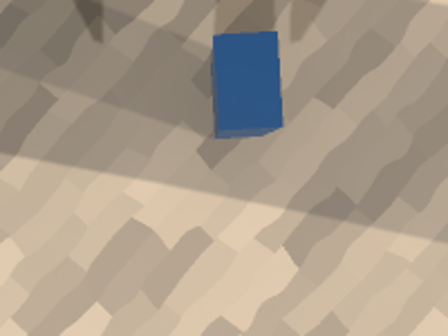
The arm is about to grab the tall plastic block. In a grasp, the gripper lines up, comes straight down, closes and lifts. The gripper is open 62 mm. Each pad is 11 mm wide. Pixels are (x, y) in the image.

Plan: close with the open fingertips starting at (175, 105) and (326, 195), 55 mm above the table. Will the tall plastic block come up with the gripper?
No
